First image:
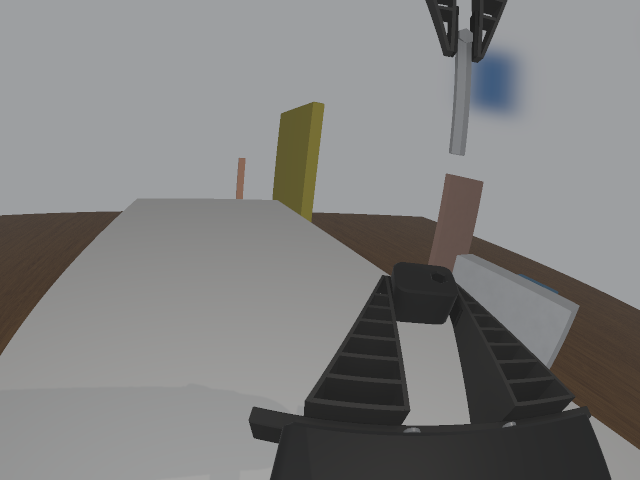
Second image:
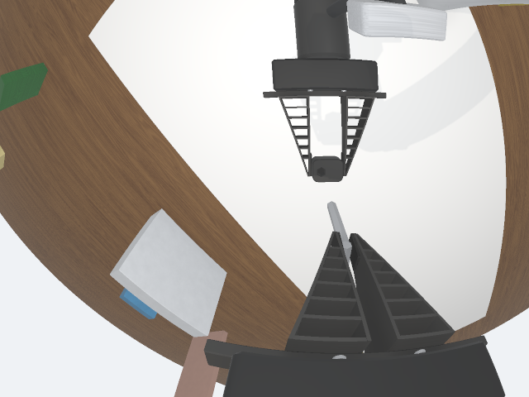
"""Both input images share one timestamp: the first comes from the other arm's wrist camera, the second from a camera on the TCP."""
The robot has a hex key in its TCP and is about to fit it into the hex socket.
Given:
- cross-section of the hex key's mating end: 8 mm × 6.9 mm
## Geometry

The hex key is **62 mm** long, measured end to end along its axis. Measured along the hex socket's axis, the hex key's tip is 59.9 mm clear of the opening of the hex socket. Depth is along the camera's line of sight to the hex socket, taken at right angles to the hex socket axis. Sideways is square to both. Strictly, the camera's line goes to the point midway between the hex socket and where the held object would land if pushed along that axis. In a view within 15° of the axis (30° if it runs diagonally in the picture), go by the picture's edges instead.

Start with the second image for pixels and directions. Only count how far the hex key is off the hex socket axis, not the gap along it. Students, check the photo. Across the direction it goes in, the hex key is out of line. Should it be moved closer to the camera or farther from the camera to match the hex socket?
Closer

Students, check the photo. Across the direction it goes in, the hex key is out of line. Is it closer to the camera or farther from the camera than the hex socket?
Farther

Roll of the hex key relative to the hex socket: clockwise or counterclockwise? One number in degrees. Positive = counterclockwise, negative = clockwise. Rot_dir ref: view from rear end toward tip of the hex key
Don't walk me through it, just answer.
1

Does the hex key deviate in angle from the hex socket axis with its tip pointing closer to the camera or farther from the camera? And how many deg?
Closer, 9°

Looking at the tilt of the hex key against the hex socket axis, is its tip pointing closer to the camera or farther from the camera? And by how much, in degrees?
Closer, 9°

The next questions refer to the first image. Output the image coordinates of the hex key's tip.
[456, 154]

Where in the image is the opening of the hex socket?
[439, 276]

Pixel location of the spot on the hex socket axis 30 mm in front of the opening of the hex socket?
[455, 225]

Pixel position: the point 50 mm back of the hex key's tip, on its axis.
[463, 53]

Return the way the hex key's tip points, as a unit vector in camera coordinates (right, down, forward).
[-0.05, 0.93, 0.37]

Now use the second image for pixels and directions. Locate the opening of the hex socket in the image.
[321, 172]

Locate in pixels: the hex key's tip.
[331, 205]

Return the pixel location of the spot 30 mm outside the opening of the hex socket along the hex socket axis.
[324, 179]

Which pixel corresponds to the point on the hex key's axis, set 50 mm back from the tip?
[343, 241]

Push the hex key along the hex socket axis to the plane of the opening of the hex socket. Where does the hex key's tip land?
[323, 185]

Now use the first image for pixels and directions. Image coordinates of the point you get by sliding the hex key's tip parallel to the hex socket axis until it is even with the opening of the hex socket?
[429, 260]
